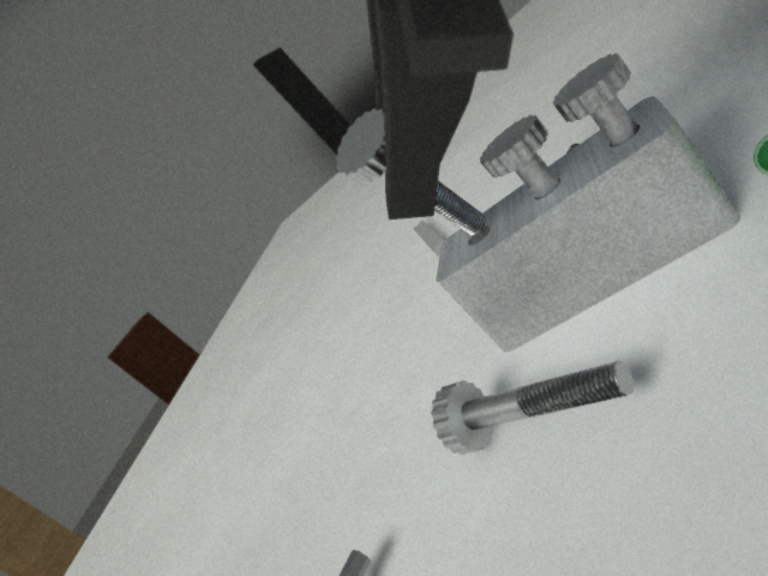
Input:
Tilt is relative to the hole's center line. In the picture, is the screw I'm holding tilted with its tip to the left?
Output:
No

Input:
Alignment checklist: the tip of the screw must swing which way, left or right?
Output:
left

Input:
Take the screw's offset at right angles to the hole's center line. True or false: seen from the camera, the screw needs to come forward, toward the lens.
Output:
True

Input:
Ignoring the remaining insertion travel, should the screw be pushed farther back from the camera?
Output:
No.

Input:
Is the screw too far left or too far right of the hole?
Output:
right

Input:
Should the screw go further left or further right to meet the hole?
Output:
left

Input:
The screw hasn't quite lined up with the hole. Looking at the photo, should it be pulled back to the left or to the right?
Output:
It should be pulled back to the left.

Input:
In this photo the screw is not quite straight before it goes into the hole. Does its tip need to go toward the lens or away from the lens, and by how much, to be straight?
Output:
Toward the lens, 24°

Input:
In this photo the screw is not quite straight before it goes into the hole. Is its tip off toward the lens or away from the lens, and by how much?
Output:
Away from the lens, 24°

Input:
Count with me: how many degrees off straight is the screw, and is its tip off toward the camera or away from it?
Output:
24 degrees, away from the camera.
